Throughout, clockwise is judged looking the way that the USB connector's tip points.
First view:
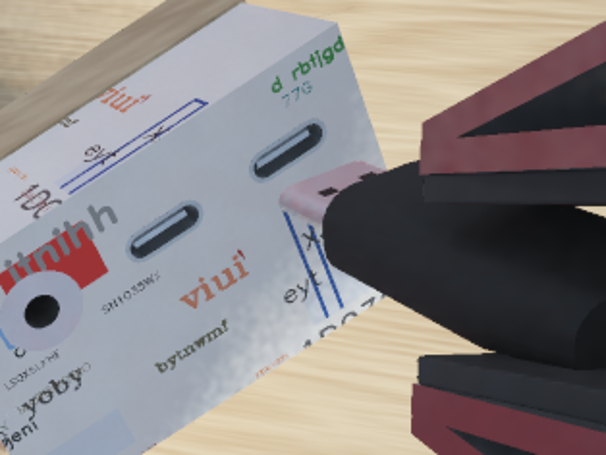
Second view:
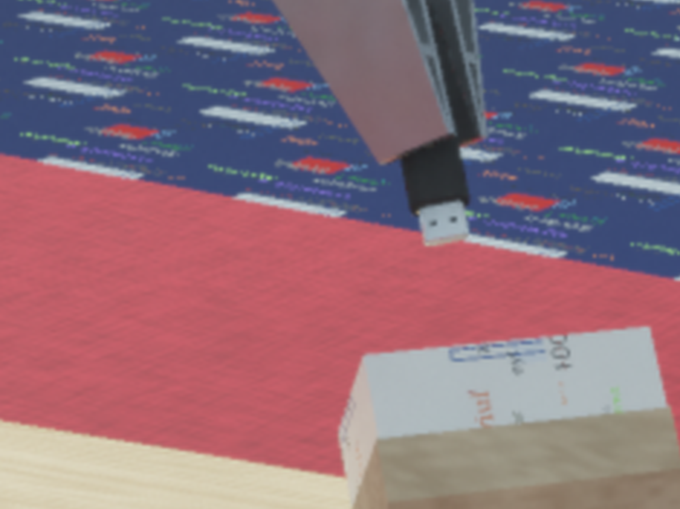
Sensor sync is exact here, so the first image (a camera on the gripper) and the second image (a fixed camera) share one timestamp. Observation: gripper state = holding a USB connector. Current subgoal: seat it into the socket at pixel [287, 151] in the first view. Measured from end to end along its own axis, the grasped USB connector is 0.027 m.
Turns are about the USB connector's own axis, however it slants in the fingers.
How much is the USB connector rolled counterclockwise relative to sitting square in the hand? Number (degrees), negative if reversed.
22
